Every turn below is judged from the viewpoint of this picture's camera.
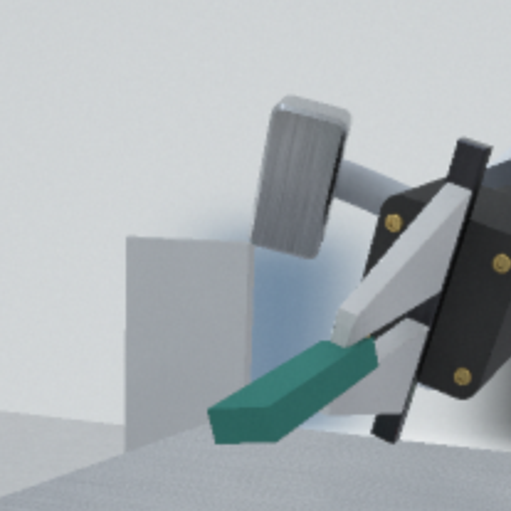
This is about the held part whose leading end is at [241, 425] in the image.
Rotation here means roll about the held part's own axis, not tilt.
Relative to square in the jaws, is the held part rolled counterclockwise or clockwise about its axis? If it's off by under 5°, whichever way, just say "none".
counterclockwise
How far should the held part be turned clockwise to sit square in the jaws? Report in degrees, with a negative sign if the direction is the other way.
27
